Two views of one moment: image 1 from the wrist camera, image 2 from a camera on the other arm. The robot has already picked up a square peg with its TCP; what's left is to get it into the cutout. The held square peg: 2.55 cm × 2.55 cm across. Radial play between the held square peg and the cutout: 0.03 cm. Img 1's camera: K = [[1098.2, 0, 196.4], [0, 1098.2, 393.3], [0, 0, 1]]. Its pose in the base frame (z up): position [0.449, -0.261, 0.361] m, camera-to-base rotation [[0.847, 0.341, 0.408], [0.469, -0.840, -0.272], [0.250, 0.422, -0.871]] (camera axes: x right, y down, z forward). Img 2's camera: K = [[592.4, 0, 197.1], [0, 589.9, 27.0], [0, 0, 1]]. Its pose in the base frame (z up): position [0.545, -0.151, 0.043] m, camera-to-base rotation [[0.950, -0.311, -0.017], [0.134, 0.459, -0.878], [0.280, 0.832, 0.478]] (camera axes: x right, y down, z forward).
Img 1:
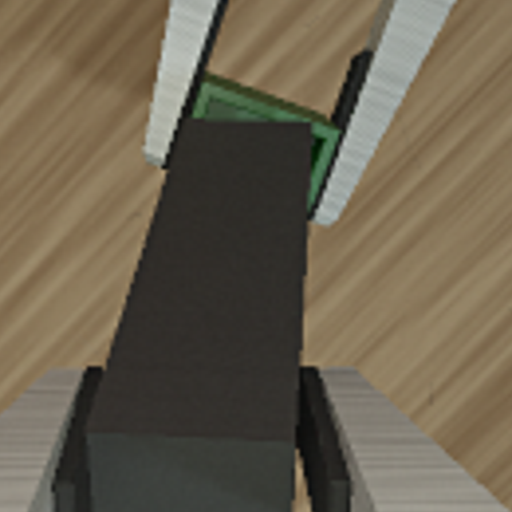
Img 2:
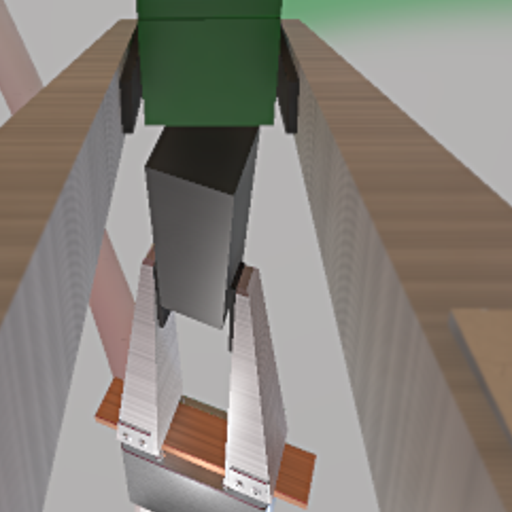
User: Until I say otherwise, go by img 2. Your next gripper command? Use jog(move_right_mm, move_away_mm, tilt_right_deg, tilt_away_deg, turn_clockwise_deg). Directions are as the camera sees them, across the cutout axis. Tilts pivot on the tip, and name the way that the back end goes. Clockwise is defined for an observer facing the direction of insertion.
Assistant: jog(1.3, 1.7, 1, -16, 20)
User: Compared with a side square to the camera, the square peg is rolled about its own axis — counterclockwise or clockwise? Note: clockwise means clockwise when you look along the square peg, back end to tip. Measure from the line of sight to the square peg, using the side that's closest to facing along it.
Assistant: counterclockwise
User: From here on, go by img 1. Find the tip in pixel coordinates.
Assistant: (247, 180)
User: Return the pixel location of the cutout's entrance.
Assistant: (247, 176)
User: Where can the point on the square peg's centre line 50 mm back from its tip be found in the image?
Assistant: (227, 302)
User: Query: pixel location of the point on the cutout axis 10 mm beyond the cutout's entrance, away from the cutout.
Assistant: (249, 184)
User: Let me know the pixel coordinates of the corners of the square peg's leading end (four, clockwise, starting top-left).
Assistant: (183, 118), (313, 121), (308, 238), (187, 235)
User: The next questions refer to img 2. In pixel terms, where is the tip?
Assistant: (204, 142)
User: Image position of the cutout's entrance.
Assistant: (209, 87)
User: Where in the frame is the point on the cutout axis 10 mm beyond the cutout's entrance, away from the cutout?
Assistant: (209, 117)
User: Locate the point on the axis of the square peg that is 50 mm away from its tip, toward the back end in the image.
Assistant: (203, 225)
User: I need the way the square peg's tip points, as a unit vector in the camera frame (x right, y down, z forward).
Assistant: [0.00, -0.70, -0.71]
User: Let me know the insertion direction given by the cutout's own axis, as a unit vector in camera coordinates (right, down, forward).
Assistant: [-0.01, -0.87, -0.50]
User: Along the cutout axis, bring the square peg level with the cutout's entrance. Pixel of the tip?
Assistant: (204, 91)
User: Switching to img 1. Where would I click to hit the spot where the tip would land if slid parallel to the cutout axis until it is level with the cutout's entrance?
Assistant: (244, 166)
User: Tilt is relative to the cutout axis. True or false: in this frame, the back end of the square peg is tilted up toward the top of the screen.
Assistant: False
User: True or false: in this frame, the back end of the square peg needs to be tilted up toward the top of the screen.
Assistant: True
